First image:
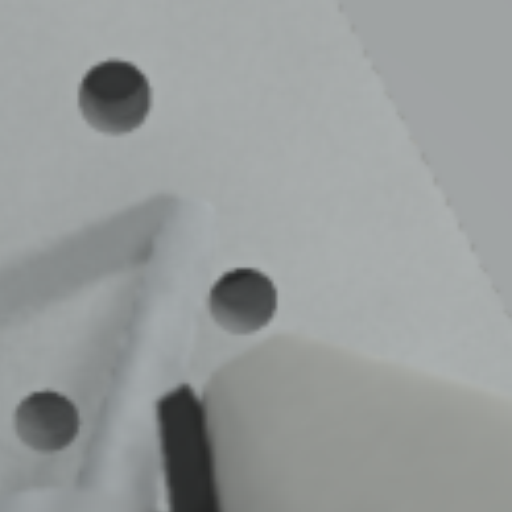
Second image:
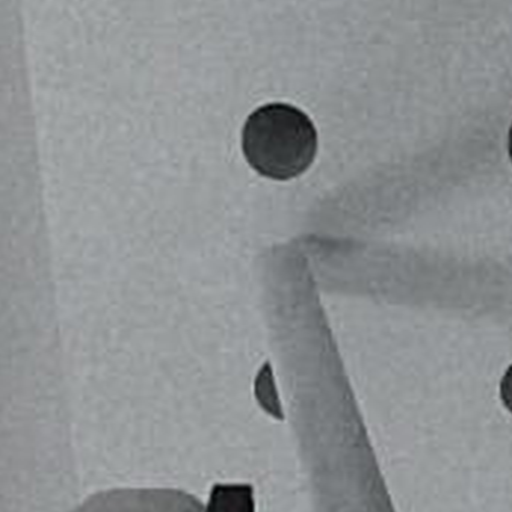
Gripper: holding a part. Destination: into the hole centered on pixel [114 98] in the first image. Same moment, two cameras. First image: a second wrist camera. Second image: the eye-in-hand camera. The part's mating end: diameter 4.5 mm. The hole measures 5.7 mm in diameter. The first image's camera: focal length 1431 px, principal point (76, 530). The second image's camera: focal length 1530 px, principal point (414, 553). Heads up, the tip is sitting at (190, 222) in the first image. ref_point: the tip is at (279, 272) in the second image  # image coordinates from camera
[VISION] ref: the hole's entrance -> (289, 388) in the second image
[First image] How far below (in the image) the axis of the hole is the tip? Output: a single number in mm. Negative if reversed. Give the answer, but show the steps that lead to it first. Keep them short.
Tip at (190, 222), hole at (114, 98)
Gap along the axis ≈ 3.3 mm
Pushed straight in, it lands at (188, 212)
Its miss has a component of 113.7 px down in the image
Scale that way ≈ 12.7 px/mm
Offset = 113.7 / 12.7 = 9.0 mm
Final answer: +9.0
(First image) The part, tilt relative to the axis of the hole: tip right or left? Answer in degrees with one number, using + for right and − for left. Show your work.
Tip at (190, 222)
30 mm back along its center line: (145, 387)
If it were straight, that would be at (219, 348)
The difference has a component of 72.6 px left
At about 16.46 px/mm, that's 72.6 / 16.46 = 4.4 mm
Its tail end leans asin(4.4 / 30) = 8° that way, so its tip points right
Final answer: +8
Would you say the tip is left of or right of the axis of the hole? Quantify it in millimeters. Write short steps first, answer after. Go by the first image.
Tip at (190, 222), hole at (114, 98)
Gap along the axis ≈ 3.3 mm
Pushed straight in, it lands at (188, 212)
Its miss has a component of 76.4 px right
Scale that way ≈ 12.55 px/mm
Offset = 76.4 / 12.55 = 6.1 mm
Final answer: Right, 6.1 mm
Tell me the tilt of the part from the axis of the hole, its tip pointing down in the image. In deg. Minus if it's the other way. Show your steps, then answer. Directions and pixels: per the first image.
Tip at (190, 222)
30 mm back along its center line: (145, 387)
If it were straight, that would be at (219, 348)
The difference has a component of 42.4 px down in the image
At about 15.56 px/mm, that's 42.4 / 15.56 = 2.7 mm
Its tail end leans asin(2.7 / 30) = 5° that way, so its tip points up in the image
Final answer: -5
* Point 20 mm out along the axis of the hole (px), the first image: (117, 151)
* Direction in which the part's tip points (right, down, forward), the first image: [0.16, -0.52, 0.84]
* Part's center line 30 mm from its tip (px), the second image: (328, 440)
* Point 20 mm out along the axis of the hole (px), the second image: (269, 502)
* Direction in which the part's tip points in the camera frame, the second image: [-0.17, -0.48, 0.86]
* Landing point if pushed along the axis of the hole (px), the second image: (282, 258)
